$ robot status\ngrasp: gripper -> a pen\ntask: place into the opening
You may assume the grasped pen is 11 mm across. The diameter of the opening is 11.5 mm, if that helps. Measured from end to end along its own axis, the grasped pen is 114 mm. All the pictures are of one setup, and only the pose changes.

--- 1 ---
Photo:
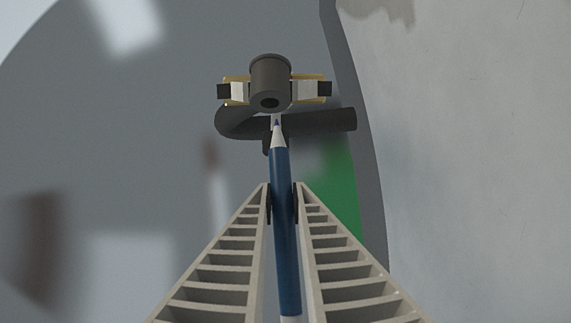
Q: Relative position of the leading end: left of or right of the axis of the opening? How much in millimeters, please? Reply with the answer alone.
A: 3.6 mm right
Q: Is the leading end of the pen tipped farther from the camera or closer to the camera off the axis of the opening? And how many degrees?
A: 1 degree closer
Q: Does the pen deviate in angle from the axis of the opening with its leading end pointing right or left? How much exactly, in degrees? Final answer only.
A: 3 degrees left
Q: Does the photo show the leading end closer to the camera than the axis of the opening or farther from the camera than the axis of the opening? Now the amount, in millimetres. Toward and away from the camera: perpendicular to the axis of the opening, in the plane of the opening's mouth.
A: 1.5 mm closer
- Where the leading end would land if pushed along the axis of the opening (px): [276, 101]

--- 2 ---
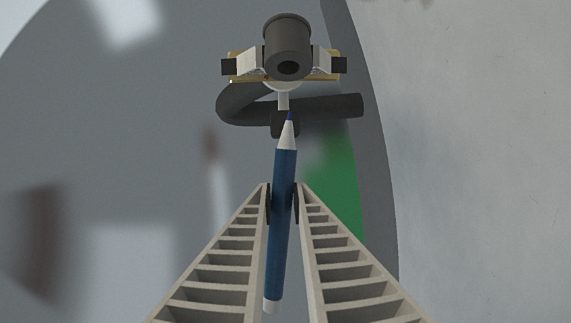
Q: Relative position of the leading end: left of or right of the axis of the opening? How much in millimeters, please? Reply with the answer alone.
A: 0.3 mm left
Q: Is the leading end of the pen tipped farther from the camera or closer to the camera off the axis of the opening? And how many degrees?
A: 20 degrees closer
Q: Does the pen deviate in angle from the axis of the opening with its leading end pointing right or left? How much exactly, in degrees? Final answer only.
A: 7 degrees right
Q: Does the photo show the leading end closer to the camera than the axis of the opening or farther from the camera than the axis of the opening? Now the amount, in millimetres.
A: 9.5 mm farther
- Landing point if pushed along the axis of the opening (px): [288, 79]
